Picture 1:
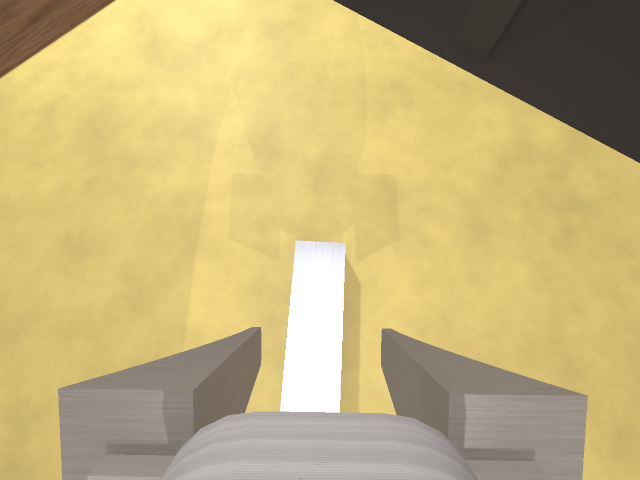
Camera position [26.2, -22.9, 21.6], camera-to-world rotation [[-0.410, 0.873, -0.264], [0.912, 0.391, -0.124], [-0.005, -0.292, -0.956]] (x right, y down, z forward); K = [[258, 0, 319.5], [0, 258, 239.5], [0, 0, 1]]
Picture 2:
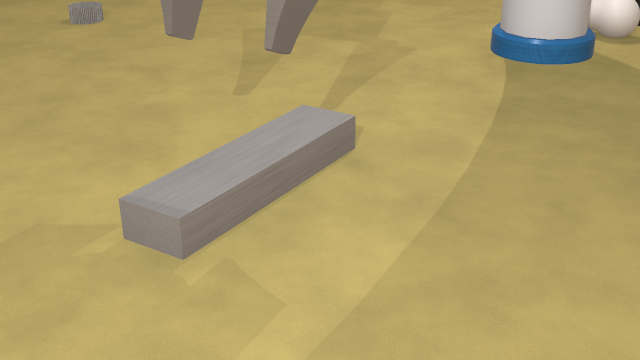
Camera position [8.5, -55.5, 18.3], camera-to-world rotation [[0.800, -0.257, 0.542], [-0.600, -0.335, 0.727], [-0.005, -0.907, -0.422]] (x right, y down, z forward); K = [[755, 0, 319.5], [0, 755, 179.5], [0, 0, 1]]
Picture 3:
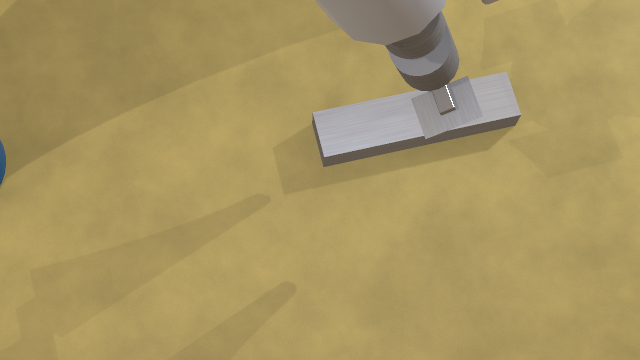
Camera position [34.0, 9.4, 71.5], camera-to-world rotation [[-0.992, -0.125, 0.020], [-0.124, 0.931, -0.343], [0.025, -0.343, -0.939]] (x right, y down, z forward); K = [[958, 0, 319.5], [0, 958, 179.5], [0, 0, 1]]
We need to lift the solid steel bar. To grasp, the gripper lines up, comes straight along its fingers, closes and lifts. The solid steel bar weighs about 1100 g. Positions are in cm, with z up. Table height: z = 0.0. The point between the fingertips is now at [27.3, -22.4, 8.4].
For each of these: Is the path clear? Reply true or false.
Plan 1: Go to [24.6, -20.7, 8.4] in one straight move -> true
